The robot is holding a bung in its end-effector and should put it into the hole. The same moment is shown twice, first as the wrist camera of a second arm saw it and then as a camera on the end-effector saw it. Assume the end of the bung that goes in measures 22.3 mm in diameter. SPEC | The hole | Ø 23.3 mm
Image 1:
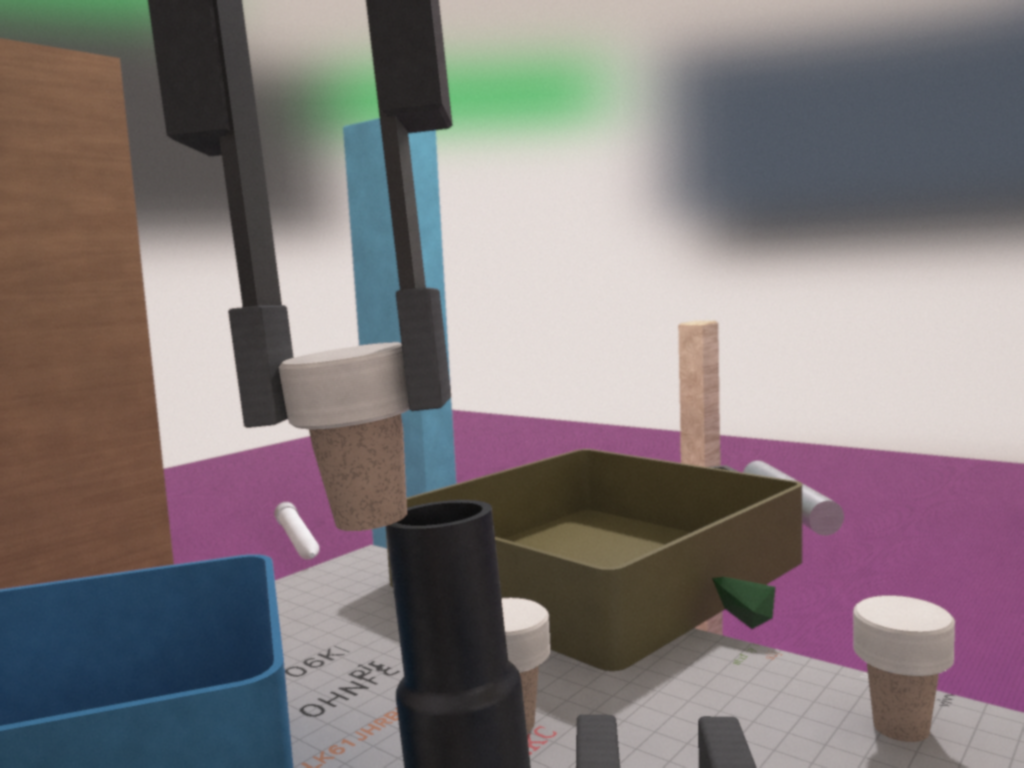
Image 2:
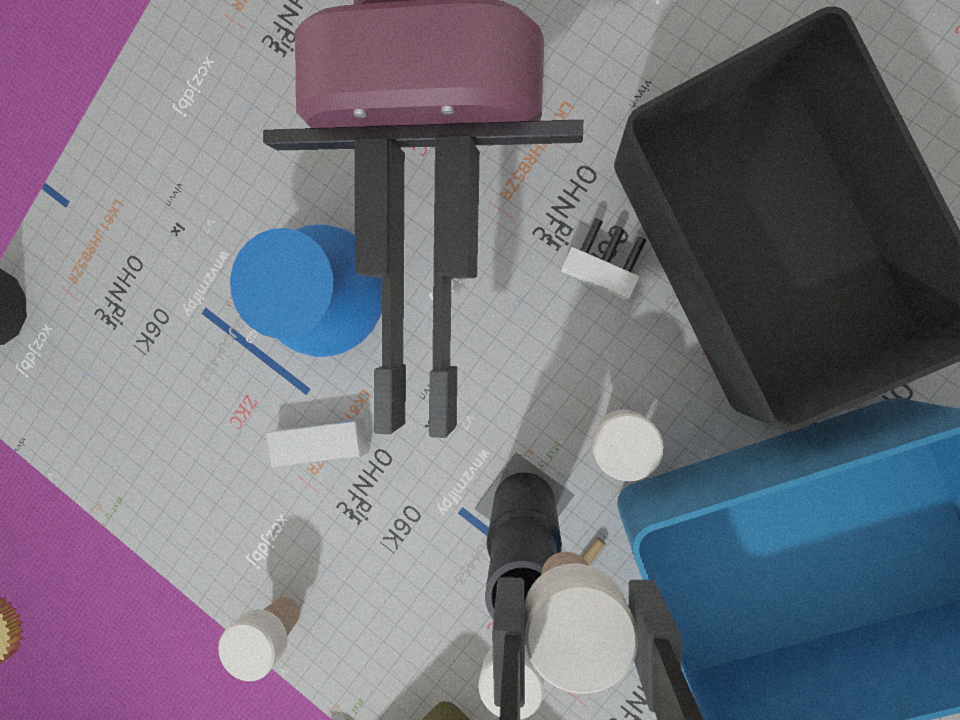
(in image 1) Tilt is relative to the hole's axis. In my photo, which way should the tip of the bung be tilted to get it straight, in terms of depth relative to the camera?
Toward the camera
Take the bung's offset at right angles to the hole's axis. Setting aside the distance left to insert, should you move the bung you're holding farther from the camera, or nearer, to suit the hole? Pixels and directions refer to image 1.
Farther
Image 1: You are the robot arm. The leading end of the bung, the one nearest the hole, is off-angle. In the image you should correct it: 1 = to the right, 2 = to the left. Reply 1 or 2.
2
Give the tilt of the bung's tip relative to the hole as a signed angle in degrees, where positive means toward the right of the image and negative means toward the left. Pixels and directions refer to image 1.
+2°
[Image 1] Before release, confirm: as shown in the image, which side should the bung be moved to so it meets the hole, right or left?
Right
